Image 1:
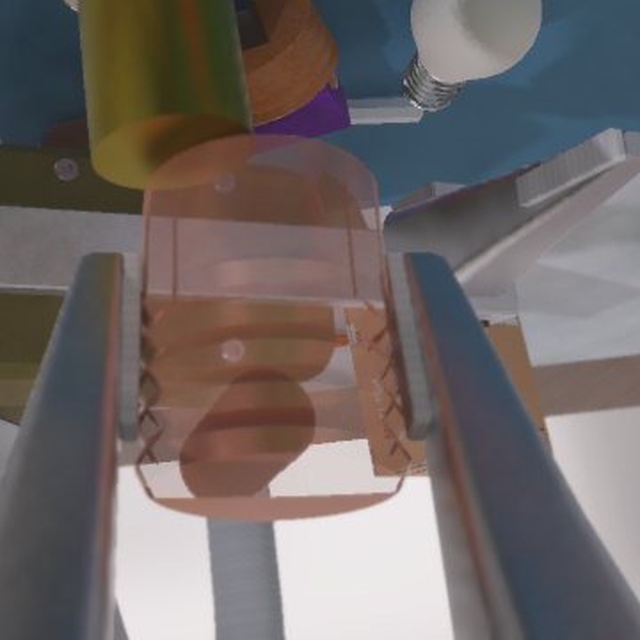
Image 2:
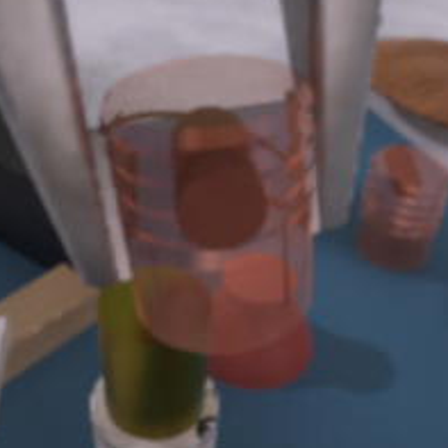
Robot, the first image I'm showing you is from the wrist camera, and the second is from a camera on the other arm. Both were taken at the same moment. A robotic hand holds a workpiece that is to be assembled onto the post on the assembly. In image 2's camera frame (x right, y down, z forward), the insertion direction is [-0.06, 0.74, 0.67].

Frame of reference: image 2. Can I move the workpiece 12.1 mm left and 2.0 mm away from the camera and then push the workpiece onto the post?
Not yet. Tilt the workpiece's back end 8.3 degrees right and 3.9 degrees toward the camera, pivoting on its leading end. Then make that move, and guide it straight on.
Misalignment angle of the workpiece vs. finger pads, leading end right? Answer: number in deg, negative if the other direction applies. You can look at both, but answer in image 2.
0.4
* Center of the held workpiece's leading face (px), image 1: (259, 197)
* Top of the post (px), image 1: (174, 154)
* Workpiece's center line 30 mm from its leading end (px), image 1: (269, 419)
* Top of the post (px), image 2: (154, 303)
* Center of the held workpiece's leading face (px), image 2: (223, 295)
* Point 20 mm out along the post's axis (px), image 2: (155, 212)
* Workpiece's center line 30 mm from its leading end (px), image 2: (208, 138)
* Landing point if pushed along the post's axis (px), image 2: (221, 314)
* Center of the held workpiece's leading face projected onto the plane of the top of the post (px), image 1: (254, 166)
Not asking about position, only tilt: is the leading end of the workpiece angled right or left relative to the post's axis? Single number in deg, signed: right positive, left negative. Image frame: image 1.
5.9
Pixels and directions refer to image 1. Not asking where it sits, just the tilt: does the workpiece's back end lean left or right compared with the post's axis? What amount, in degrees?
Left, 5.9 degrees
